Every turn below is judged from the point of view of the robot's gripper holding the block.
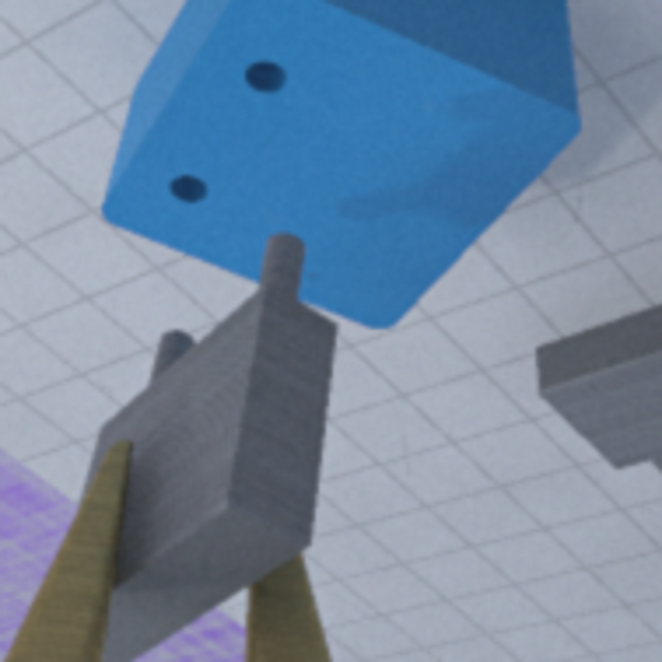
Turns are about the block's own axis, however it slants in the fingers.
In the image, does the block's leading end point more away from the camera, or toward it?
Away

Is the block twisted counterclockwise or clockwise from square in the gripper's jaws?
Clockwise

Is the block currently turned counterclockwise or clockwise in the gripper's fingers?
Clockwise
